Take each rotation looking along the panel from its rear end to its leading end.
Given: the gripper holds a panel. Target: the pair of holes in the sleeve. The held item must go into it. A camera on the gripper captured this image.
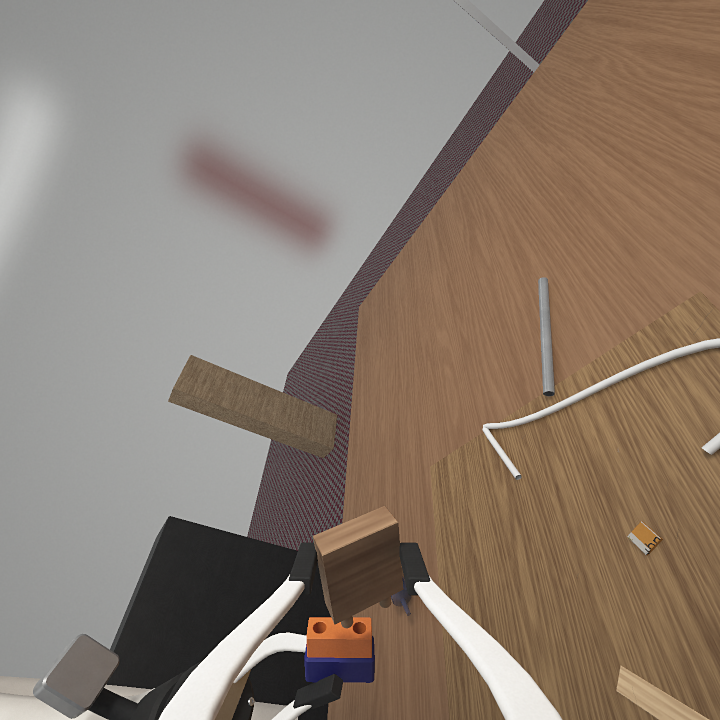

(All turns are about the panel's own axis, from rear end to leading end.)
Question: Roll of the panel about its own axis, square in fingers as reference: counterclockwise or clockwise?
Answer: counterclockwise
